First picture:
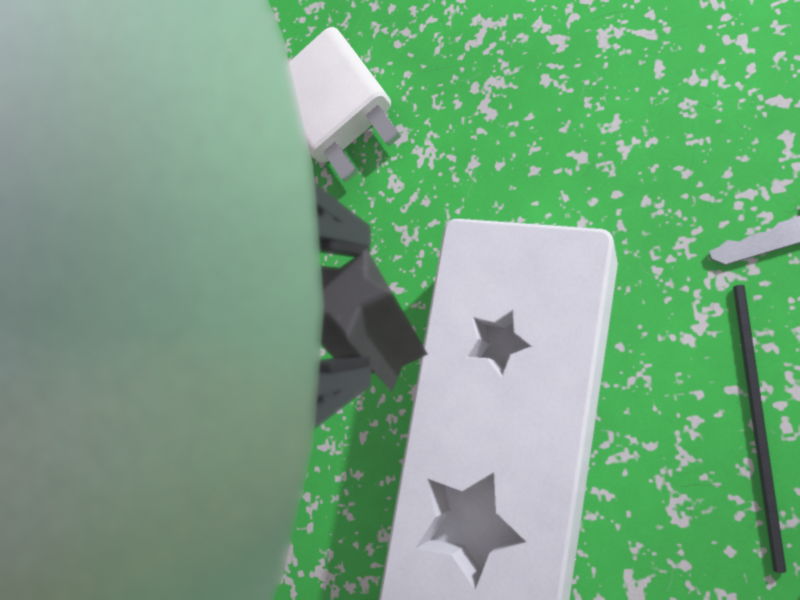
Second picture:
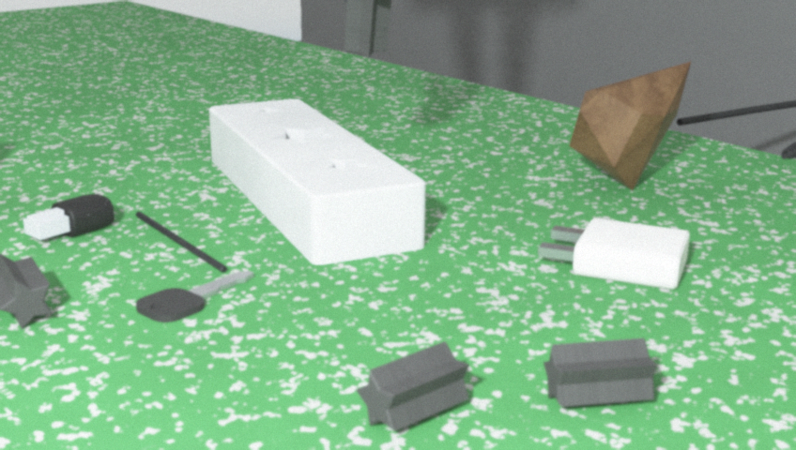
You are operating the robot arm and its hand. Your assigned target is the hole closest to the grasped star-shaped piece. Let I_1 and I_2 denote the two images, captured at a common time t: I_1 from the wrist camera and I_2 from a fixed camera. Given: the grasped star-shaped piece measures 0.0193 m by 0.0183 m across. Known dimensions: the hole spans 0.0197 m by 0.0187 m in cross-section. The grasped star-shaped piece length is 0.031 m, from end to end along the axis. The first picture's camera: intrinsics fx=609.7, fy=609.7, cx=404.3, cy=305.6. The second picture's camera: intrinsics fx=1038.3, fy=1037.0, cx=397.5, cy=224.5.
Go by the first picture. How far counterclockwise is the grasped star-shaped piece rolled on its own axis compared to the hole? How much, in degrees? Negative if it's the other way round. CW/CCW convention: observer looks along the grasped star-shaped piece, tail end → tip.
7
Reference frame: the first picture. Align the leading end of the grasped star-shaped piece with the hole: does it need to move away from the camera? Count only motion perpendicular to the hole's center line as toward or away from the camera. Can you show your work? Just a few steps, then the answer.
The first picture: tip at (386, 353), hole at (496, 341)
The second picture: tip at (364, 48), hole at (345, 164)
Let g be the gap along the axis, d the offset away from the first picture's camera, and s the offset downward in the first picture
s ≈ 12.4 mm
In the first picture it looks 21.4 mm out along the axis: 0.25 g + 0.96 d - 0.13 s = 21.4
In the second picture it looks 51.3 mm out along the axis: 0.96 g + 0.06 d + 0.28 s = 51.3
Solving: g = 49.1 mm, d = 11.2 mm
Answer: no
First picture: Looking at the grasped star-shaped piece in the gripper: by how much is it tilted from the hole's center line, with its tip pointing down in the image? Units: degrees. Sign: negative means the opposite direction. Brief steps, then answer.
Tip at (386, 353)
30 mm back along its center line: (343, 293)
If it were straight, that would be at (324, 338)
The difference has a component of 48.5 px up in the image
At about 5.3 px/mm, that's 48.5 / 5.3 = 9.2 mm
Its tail end leans asin(9.2 / 30) = 18° that way, so its tip points down in the image
Answer: 18
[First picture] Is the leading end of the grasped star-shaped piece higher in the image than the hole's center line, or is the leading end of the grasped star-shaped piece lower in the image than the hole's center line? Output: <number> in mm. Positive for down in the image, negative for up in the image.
12.4
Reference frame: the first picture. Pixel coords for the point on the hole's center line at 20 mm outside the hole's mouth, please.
(480, 333)
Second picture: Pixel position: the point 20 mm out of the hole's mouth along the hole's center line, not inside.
(345, 121)
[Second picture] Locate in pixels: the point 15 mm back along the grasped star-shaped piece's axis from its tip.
(366, 17)
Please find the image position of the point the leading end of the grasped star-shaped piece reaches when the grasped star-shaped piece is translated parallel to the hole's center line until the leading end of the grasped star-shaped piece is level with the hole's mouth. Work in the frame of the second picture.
(364, 155)
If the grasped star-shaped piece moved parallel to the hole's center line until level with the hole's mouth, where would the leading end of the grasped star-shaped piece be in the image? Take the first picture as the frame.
(449, 368)
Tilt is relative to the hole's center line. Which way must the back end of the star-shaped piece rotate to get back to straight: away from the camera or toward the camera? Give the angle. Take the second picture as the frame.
Away from the camera, 17°
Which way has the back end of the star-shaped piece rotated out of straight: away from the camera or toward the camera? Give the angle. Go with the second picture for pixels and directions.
Toward the camera, 17°
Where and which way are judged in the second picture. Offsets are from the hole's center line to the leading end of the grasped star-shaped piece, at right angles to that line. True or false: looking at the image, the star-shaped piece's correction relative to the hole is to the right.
False
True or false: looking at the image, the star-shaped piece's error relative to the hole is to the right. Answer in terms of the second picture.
True
